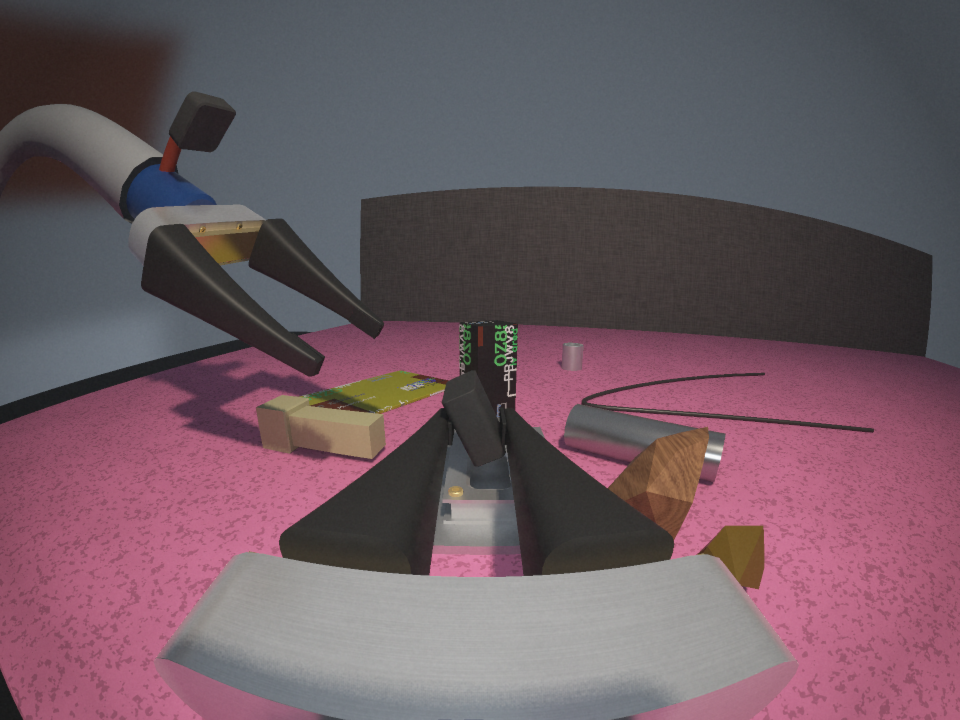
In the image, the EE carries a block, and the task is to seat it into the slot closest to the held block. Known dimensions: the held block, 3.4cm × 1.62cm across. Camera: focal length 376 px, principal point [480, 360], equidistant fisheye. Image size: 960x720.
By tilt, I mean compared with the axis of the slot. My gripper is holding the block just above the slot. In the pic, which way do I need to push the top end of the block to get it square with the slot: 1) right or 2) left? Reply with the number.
1

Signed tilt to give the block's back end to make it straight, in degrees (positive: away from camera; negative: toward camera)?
+2.8°

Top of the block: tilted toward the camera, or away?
Toward
